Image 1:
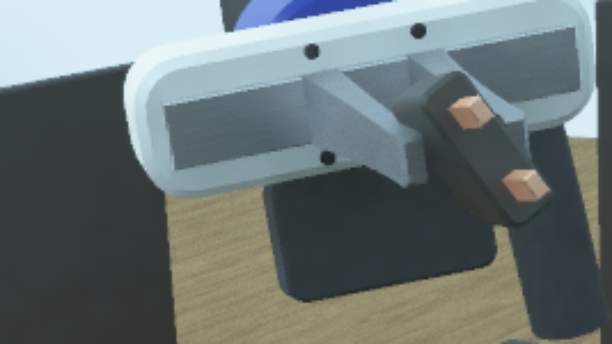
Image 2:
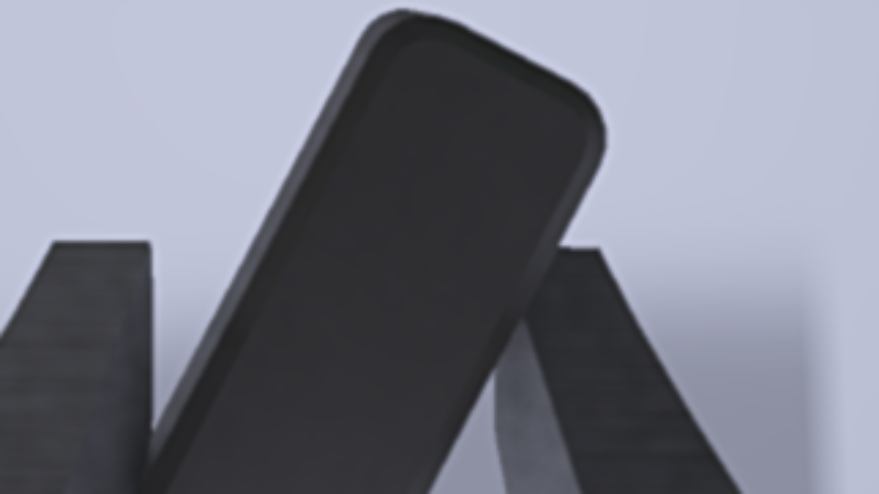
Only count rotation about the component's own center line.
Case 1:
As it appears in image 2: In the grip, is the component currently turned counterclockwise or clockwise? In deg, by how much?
Clockwise, 27.0°
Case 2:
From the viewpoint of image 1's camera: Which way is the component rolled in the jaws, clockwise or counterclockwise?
Counterclockwise
